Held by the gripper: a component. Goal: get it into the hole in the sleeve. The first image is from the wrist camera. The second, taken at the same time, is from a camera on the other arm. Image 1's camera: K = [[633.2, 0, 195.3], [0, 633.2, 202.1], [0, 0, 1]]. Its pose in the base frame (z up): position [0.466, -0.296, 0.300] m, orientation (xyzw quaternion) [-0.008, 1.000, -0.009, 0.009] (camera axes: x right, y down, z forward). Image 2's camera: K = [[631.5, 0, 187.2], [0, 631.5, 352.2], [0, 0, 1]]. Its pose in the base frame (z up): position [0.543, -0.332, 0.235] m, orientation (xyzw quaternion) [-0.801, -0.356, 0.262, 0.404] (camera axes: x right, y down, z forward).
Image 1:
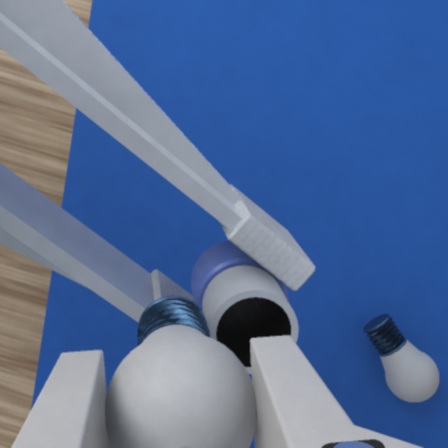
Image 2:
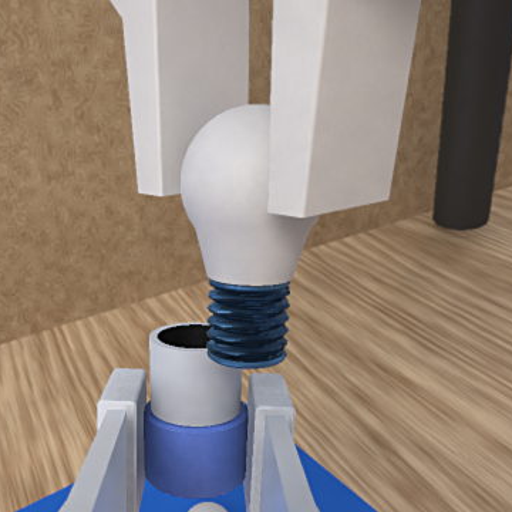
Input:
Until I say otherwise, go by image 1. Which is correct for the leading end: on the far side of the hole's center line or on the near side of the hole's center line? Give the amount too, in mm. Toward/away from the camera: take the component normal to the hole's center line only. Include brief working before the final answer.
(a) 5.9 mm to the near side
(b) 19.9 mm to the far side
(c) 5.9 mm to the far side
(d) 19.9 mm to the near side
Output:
Image 1: leading end at [172, 326], hole at [253, 332]
Image 2: leading end at [246, 356], hole at [196, 335]
Let g be the gap along the axis, d the offset away from image 1's camera, and s the offset to the right in image 1
s ≈ -15.4 mm
In image 1 it looks -6.7 mm out along the axis: 0.45 g + 0.89 d + 0.12 s = -6.7
In image 2 it looks -3.5 mm out along the axis: 0.95 g + 0.25 d + 0.19 s = -3.5
Solving: g = 1.0 mm, d = -5.9 mm
=> a
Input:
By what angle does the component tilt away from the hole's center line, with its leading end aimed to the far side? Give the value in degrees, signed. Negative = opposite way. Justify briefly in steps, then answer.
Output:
If it were straight, the component would be seen about 24° from end-on
It's seen about 25° from end-on
Its back end leans 25 - 24 = 1° to the far side, so its leading end points to the near side
=> -1
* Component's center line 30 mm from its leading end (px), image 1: [181, 413]
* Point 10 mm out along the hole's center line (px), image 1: [262, 355]
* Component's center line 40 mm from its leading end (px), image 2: [257, 107]
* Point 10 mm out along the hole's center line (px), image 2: [196, 285]
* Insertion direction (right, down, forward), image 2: [0.00, 0.94, 0.33]
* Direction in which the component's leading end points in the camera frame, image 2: [-0.01, 0.95, 0.32]
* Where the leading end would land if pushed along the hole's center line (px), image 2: [245, 361]
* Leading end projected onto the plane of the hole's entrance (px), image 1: [172, 324]
